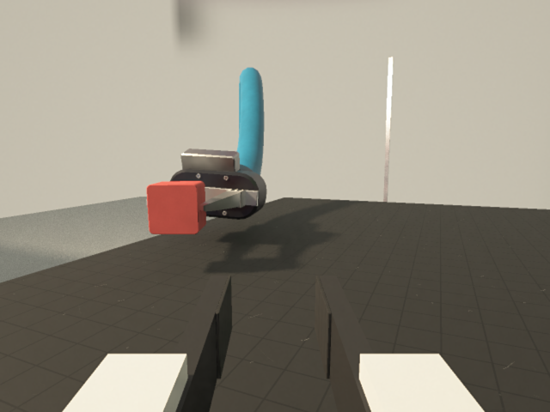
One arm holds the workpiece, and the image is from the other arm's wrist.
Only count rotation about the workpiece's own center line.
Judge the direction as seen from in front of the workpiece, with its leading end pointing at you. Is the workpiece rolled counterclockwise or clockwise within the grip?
counterclockwise
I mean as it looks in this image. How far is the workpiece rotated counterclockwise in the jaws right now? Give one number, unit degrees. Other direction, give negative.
4
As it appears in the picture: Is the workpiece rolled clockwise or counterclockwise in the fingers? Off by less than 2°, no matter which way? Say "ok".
counterclockwise
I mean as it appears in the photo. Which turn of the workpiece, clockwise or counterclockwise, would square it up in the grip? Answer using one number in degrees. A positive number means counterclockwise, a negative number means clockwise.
-4
